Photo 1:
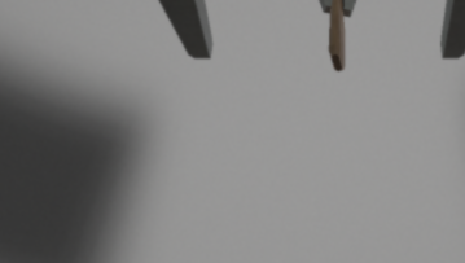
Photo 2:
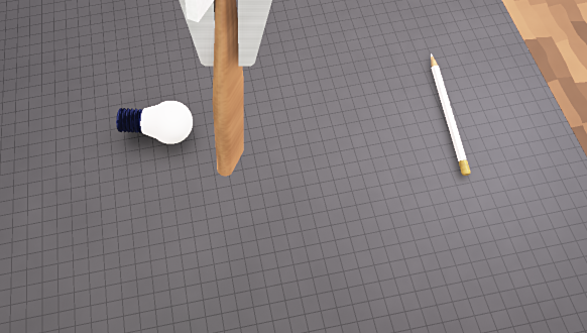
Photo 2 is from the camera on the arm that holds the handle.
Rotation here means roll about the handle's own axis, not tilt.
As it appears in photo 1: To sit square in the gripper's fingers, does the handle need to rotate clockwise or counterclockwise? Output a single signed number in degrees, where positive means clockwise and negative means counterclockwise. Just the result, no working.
24.2
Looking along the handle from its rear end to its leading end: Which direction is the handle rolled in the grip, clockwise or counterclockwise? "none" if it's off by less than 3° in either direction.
Clockwise
